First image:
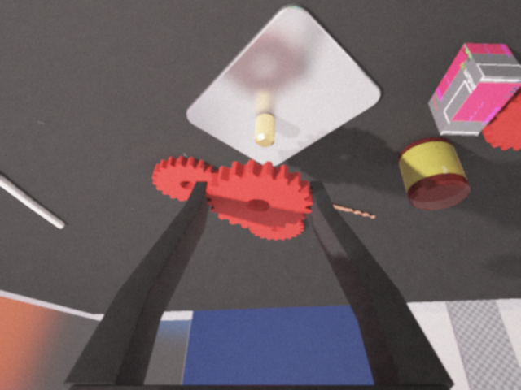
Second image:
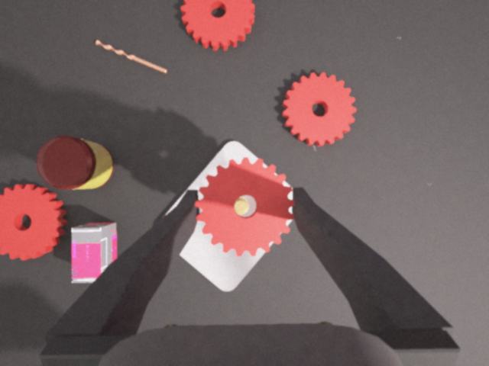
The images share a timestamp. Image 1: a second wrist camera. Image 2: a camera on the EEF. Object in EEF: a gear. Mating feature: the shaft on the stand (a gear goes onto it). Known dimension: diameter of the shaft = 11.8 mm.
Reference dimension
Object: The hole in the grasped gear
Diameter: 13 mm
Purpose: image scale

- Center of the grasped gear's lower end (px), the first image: [259, 193]
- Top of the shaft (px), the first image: [264, 143]
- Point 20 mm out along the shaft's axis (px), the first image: [263, 170]
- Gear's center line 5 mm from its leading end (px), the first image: [258, 201]
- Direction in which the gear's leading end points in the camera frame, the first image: [0.08, -0.83, 0.56]
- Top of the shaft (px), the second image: [240, 206]
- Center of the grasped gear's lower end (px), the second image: [245, 205]
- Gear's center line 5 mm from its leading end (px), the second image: [245, 206]
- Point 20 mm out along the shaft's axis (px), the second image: [241, 209]
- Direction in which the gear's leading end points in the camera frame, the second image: [-0.07, 0.00, 1.00]
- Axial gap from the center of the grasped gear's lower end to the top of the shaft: 32.6 mm
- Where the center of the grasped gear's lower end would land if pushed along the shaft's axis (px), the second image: [243, 201]
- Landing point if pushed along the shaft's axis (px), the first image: [261, 146]
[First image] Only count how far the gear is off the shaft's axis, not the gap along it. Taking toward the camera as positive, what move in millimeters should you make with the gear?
3.1 mm
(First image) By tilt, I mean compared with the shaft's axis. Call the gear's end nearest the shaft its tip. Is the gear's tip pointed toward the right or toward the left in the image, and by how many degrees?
Toward the right, 3°
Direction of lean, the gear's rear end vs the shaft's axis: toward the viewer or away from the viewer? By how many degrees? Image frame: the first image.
Toward, 1°
